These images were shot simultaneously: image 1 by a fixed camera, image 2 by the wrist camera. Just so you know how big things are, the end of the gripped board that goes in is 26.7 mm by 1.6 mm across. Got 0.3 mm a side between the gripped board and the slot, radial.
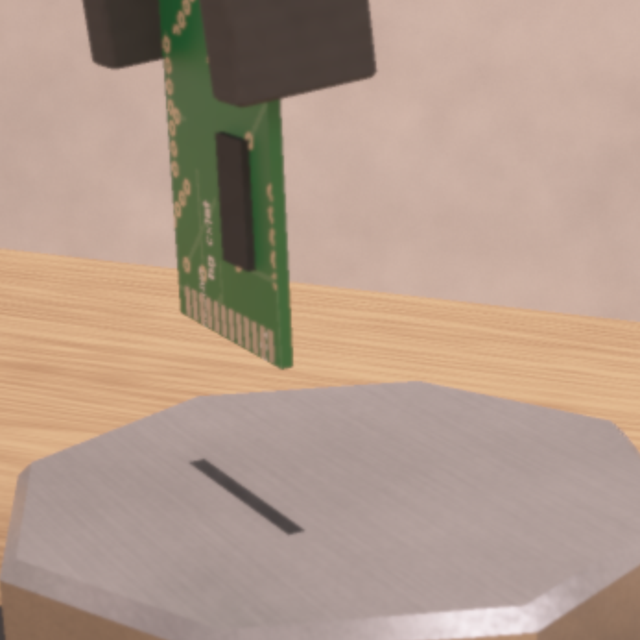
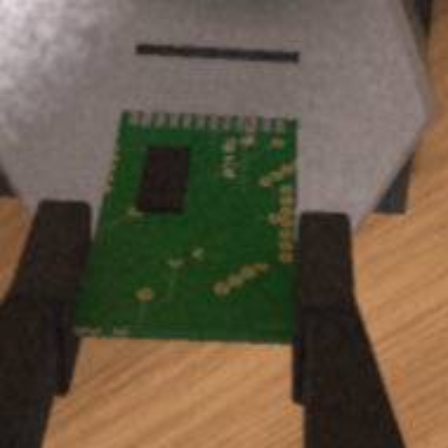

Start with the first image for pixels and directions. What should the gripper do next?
It's lined up and straight, so slide it straight in.
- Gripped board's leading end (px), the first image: (234, 339)
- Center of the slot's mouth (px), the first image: (243, 494)
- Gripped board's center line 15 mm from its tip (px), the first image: (226, 209)
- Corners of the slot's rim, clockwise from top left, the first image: (187, 462), (204, 458), (306, 530), (288, 535)
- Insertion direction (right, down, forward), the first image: [0.05, 0.95, 0.32]
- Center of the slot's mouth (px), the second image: (217, 53)
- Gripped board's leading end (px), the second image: (210, 118)
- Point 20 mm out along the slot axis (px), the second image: (209, 122)
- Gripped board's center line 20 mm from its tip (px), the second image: (200, 200)
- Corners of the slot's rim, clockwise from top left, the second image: (135, 43), (300, 52), (299, 63), (135, 54)
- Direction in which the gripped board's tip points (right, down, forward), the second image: [-0.03, -0.51, 0.86]
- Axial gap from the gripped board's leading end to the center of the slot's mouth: 19 mm
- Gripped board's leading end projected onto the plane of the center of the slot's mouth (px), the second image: (218, 53)
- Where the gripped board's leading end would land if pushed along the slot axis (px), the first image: (243, 494)

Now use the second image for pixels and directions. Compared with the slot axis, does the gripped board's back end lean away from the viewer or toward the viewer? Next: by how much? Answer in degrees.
0.0°
